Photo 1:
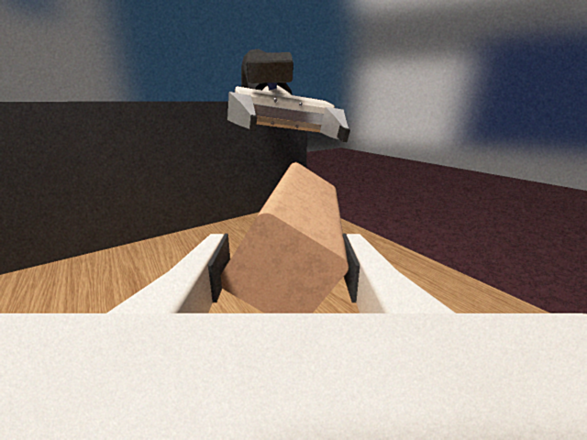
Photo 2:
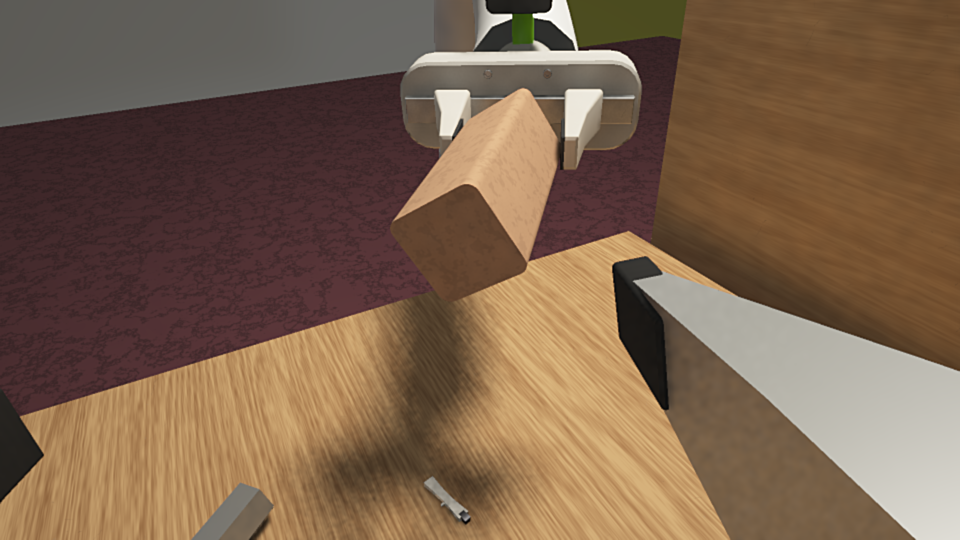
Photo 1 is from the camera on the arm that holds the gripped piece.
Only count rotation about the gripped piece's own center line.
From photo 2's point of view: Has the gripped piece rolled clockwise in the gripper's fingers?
no
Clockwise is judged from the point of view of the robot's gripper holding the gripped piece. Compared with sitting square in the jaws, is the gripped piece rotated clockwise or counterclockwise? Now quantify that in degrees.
clockwise, 32°
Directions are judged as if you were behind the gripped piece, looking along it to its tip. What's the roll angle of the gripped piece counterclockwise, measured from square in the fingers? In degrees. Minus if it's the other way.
-32
